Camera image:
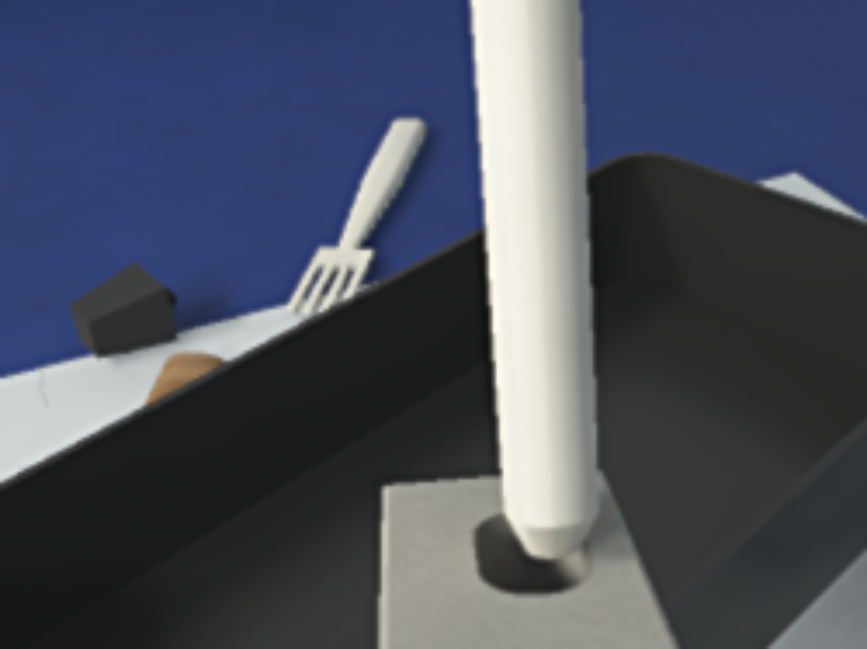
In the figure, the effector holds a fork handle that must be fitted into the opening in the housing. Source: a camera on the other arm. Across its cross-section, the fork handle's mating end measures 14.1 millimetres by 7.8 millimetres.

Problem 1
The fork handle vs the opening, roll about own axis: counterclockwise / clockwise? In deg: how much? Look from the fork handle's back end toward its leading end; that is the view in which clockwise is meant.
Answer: clockwise, 5 degrees

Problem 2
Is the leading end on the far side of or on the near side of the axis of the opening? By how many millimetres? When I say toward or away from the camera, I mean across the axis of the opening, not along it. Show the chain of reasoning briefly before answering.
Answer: Leading end at [552, 537], opening at [531, 549]
Gap along the axis ≈ 0.4 mm
Pushed straight in, it lands at [552, 541]
Its miss has a component of 7.2 px to the far side
Scale that way ≈ 5.34 px/mm
Offset = 7.2 / 5.34 = 1.3 mm
Answer: far side, 1.3 mm

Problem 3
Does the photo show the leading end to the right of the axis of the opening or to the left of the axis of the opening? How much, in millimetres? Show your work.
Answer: Leading end at [552, 537], opening at [531, 549]
Gap along the axis ≈ 0.4 mm
Pushed straight in, it lands at [552, 541]
Its miss has a component of 21.7 px right
Scale that way ≈ 11.56 px/mm
Offset = 21.7 / 11.56 = 1.9 mm
Answer: right, 1.9 mm

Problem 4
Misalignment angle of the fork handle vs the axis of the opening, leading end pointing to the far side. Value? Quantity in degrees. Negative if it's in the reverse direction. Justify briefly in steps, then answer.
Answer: If it were straight, the fork handle would be seen about 63° from end-on
It's seen about 66° from end-on
Its back end leans 66 - 63 = 3° to the far side, so its leading end points to the near side
Answer: -3

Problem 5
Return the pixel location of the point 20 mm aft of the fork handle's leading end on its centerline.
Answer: [541, 313]

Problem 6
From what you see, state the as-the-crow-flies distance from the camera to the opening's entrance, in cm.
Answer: 9.8 cm

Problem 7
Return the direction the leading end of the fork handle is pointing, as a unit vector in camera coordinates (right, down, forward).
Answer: [0.07, 0.96, 0.29]

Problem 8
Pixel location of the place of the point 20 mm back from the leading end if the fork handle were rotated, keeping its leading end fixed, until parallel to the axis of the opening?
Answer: [543, 316]
